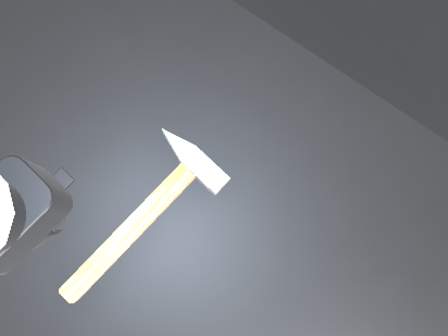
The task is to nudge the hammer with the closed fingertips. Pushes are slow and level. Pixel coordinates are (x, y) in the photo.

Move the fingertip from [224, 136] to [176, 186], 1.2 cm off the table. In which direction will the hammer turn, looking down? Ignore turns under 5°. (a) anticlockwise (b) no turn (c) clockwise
b
